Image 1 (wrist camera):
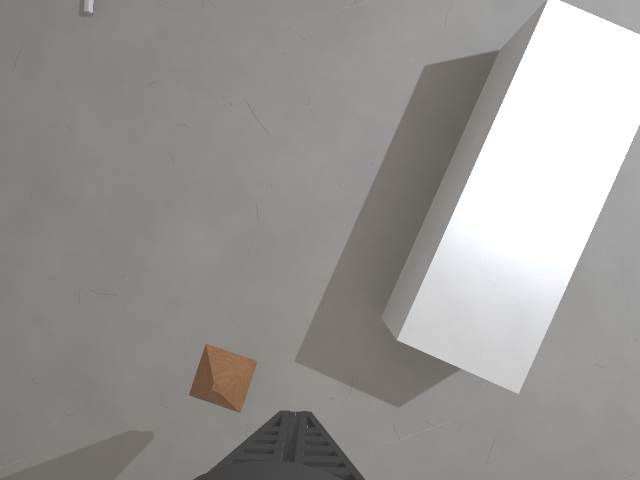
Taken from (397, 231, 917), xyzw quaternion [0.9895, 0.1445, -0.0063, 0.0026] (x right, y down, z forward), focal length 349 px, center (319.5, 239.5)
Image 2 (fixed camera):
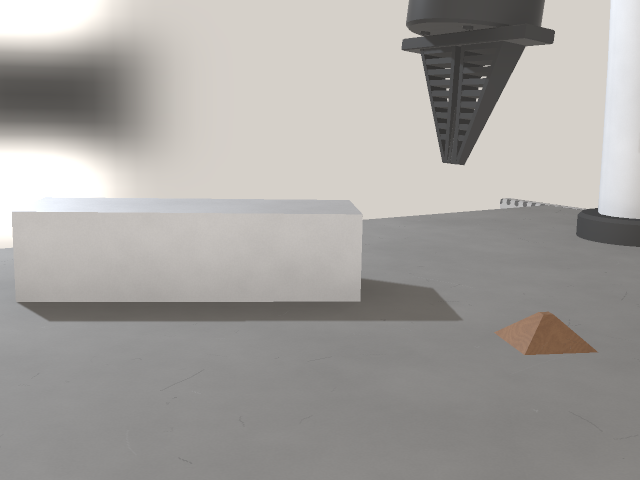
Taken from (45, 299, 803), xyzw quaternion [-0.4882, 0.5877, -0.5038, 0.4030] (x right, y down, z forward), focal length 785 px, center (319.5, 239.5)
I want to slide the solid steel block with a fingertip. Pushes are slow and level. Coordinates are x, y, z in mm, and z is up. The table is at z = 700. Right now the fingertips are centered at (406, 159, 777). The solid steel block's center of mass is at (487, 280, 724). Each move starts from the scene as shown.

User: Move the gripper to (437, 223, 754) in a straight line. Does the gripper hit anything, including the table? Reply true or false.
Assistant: false

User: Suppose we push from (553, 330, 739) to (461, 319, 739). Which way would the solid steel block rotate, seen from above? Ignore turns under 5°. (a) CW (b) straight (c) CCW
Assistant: c

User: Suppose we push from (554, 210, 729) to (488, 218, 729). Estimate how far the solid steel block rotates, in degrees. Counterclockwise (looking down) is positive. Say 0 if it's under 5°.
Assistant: -18
